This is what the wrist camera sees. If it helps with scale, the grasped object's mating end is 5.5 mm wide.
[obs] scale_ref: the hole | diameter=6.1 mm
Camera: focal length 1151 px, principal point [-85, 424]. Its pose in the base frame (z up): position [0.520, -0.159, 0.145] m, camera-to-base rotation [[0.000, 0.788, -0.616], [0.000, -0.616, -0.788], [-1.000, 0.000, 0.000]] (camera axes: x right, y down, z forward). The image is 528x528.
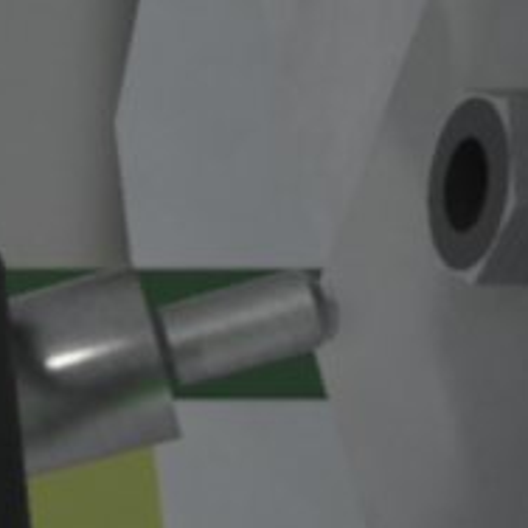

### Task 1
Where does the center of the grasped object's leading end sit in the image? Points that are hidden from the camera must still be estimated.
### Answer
[321, 303]

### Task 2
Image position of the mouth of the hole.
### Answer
[465, 185]

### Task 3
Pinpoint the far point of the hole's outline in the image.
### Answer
[444, 187]

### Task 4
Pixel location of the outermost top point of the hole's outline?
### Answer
[469, 136]

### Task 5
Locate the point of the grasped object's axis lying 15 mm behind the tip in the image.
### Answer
[100, 366]

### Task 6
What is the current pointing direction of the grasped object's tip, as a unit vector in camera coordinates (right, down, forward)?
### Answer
[0.94, -0.26, -0.20]

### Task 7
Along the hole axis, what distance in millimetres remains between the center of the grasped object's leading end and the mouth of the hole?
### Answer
9 mm

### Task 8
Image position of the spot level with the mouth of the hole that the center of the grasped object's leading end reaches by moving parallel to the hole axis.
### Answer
[451, 303]

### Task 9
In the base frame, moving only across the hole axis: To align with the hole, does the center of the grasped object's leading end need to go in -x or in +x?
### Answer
-x

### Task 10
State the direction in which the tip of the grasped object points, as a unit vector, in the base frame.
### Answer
[-0.08, 0.32, -0.94]

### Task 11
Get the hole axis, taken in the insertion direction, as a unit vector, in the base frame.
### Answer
[0.00, 0.00, -1.00]

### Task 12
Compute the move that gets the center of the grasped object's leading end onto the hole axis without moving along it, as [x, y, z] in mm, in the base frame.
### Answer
[-4.6, 6.1, 0.0]

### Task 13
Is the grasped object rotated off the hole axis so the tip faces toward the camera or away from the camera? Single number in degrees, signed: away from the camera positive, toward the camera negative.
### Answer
-10

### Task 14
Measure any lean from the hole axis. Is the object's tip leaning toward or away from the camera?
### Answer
It's leaning toward the camera.

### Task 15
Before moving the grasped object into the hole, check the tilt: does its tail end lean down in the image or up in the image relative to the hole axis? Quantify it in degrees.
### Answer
Down, 17°
